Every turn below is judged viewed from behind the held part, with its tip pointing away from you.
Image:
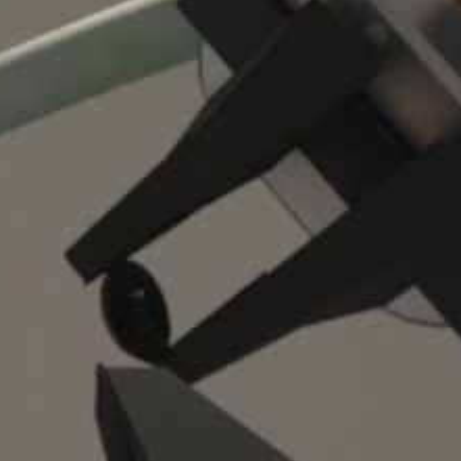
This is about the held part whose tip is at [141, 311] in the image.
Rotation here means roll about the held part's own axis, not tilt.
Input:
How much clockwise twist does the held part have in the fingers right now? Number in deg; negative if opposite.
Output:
-21
